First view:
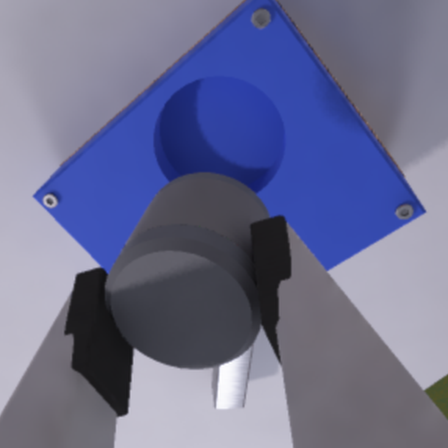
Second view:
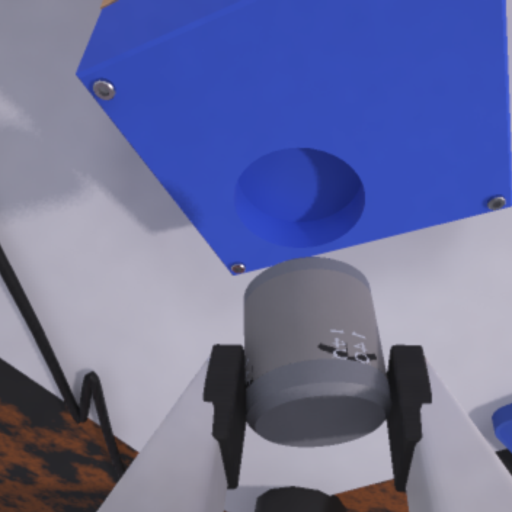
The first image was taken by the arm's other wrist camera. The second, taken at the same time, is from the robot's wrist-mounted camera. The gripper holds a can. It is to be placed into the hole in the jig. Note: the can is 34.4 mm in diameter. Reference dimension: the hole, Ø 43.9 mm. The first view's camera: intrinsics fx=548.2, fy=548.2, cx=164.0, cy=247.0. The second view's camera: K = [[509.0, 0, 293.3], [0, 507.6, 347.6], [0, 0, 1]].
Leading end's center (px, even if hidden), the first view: [209, 229]
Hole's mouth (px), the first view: [218, 143]
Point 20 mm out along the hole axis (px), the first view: [213, 163]
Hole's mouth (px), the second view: [299, 203]
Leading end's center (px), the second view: [306, 294]
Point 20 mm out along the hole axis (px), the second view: [298, 248]
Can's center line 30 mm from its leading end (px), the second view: [317, 392]
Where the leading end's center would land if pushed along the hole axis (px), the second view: [307, 180]
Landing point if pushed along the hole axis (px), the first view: [219, 171]
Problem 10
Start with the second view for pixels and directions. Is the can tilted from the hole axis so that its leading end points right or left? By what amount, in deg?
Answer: Left, 5°
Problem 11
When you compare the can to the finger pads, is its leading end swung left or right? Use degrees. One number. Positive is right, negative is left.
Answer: -6
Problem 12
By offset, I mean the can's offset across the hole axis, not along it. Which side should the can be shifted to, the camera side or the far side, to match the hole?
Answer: The far side, 9.5 mm.
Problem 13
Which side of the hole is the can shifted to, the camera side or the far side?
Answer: The camera side, 9.5 mm.
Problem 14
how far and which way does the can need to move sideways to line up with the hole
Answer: 2.4 mm left
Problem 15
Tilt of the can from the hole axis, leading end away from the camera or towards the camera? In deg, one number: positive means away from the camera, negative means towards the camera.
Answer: 0
